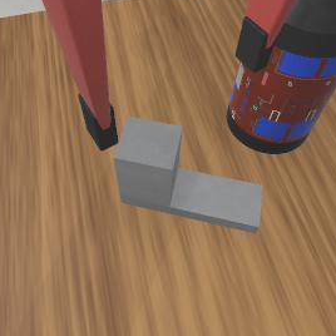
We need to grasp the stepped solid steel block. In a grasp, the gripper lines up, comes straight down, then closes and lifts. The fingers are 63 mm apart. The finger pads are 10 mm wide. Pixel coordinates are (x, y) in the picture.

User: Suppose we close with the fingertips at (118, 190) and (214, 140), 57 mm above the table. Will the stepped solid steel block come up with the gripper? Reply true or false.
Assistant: false
